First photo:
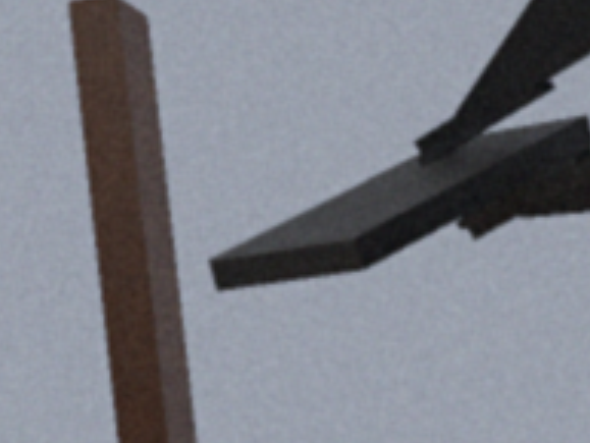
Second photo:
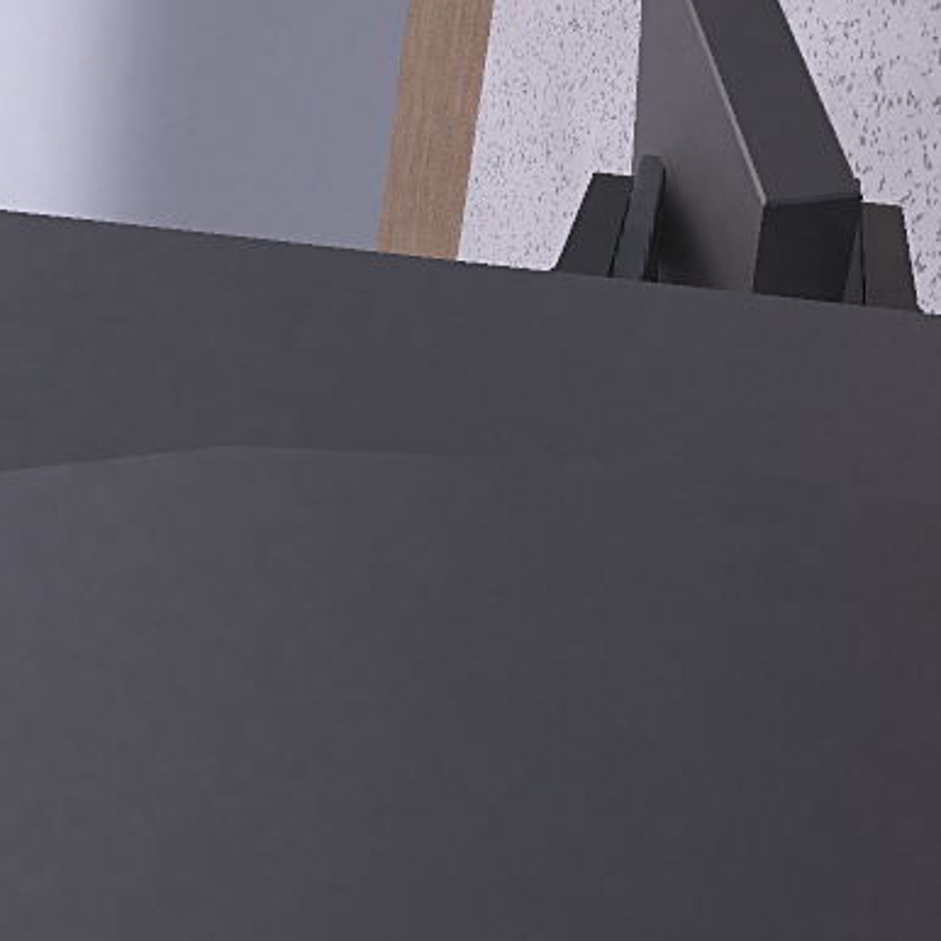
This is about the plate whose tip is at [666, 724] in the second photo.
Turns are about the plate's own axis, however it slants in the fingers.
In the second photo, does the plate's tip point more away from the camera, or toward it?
Away
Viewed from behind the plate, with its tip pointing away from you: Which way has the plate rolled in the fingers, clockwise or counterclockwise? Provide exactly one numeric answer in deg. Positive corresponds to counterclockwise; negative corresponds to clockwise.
19
